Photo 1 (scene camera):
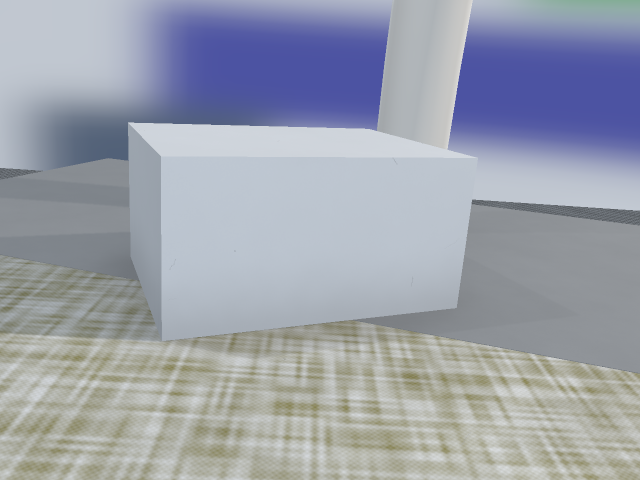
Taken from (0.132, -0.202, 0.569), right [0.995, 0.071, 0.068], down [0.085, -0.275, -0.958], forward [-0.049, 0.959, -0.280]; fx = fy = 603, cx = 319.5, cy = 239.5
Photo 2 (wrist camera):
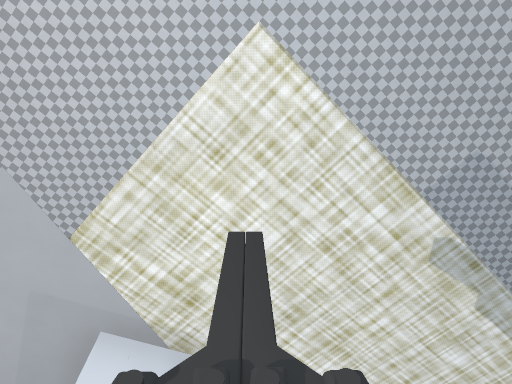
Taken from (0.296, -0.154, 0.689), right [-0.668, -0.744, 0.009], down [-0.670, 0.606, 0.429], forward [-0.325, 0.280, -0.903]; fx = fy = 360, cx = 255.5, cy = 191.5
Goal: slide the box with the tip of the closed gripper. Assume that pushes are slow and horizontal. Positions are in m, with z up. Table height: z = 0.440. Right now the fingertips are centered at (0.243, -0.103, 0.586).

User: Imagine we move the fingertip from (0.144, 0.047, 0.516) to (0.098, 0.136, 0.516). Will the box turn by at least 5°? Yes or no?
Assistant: No
